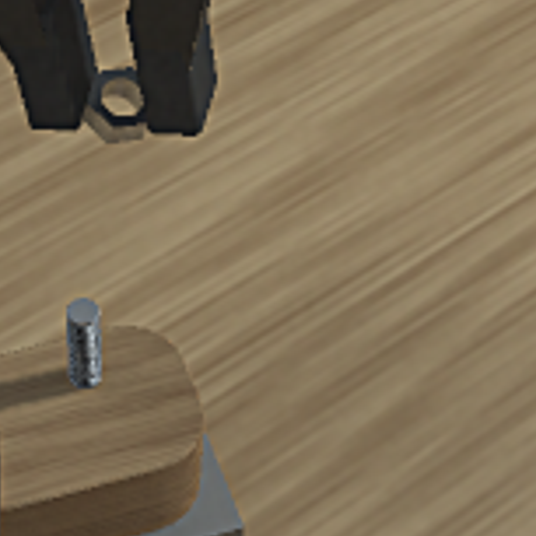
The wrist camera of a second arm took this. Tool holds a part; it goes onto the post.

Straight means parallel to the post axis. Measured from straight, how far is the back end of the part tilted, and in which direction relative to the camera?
14°, toward the camera
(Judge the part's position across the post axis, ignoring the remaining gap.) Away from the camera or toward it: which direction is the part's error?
Away from the camera.
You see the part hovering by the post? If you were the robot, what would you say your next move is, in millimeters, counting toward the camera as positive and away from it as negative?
+5 mm
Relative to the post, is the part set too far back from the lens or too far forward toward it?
Too far back from the lens, 5 mm.
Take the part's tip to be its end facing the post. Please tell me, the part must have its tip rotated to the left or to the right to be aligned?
To the right.
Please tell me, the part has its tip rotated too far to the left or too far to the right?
Too far to the left.
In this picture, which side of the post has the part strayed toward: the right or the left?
It has strayed toward the right.
